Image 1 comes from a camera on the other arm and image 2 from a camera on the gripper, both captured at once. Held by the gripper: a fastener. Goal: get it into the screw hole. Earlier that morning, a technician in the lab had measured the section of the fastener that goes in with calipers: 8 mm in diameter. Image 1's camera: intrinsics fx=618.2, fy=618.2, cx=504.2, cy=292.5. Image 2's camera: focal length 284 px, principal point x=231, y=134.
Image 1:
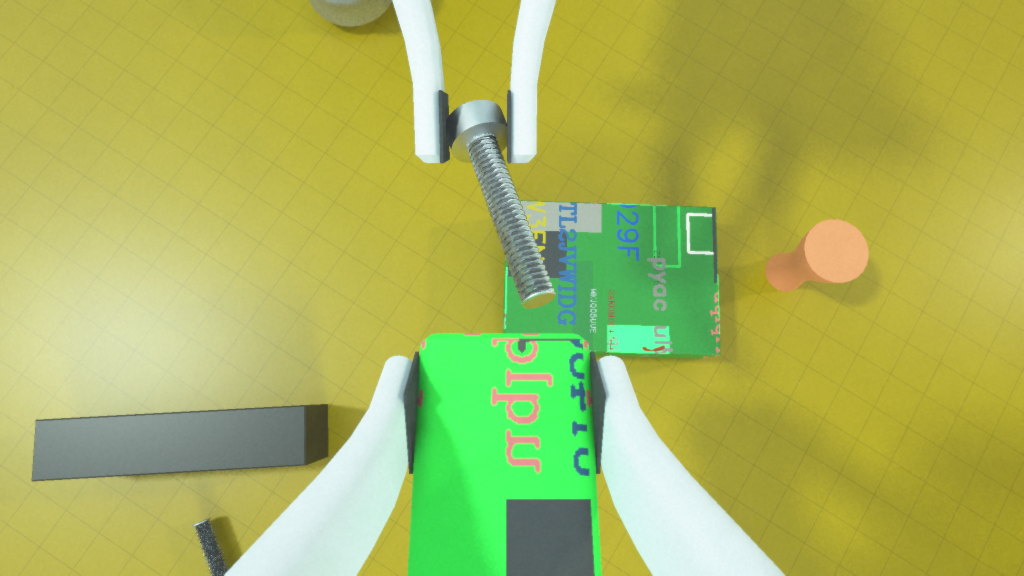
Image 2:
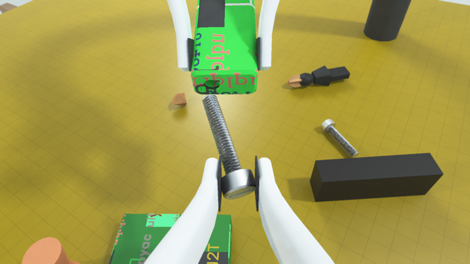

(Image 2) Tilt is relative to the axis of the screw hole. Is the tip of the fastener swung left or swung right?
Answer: It's swung left.

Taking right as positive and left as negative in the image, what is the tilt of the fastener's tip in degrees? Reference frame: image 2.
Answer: -18°

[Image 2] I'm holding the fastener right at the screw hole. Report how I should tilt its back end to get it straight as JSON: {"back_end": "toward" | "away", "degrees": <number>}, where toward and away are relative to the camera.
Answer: {"back_end": "away", "degrees": 2}

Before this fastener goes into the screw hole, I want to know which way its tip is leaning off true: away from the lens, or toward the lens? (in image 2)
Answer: Away from the lens

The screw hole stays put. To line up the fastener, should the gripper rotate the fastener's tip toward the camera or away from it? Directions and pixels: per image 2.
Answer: Rotate the tip 2° toward the camera.

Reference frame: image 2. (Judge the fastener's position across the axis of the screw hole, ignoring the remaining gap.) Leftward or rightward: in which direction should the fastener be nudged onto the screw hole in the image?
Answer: Rightward

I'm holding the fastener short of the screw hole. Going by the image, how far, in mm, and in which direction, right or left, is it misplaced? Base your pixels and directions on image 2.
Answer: 1 mm, left

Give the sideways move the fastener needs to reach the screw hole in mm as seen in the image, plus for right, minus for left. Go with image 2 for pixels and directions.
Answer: +1 mm

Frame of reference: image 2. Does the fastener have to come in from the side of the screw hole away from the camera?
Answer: No

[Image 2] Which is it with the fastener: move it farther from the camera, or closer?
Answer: Move it farther from the camera, 2 mm.
